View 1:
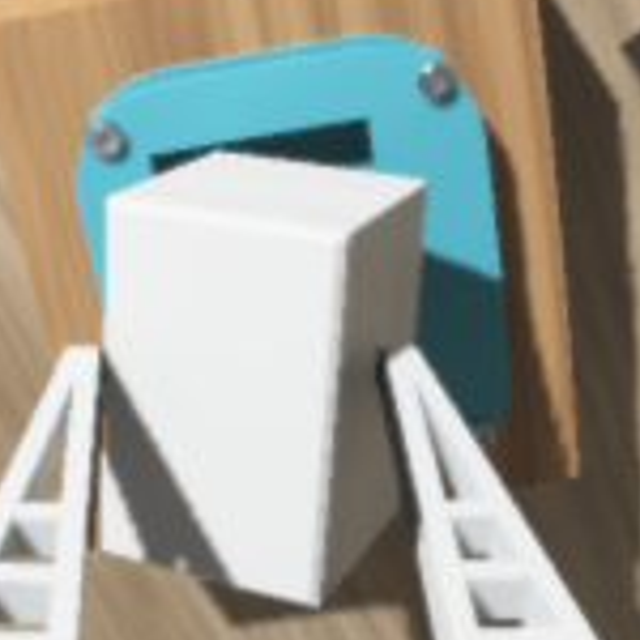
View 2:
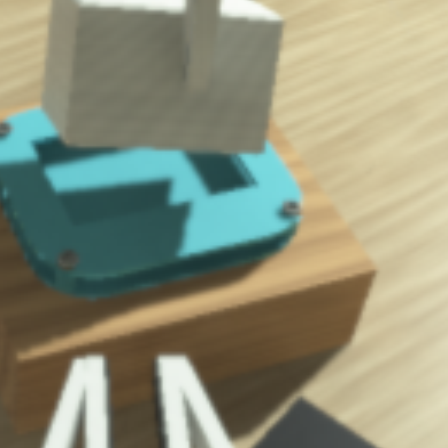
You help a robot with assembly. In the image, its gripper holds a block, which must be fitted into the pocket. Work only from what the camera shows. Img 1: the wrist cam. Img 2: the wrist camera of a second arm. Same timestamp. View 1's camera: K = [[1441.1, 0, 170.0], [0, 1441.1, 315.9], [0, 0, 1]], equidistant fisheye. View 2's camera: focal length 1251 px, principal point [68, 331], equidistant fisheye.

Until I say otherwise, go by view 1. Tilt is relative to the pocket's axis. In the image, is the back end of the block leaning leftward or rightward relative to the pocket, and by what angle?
Leftward, 24°
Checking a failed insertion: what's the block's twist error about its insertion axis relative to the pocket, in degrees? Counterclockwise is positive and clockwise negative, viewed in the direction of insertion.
-11°
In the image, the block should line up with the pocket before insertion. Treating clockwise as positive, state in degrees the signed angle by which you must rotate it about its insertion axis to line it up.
-11°
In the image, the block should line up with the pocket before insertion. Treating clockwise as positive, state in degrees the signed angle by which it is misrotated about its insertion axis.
+11°
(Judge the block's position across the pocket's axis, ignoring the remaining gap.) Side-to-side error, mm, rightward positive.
2.7 mm
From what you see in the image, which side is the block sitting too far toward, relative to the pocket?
The right
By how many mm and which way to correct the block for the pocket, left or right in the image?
2.7 mm left
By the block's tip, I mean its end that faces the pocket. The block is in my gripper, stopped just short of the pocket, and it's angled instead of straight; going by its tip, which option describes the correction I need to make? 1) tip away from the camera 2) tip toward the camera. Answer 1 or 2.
2
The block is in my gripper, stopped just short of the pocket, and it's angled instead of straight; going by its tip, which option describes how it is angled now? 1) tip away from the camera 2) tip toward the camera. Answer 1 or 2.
1
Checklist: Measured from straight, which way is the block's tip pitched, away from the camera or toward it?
The tip is pitched 12° away from the camera.
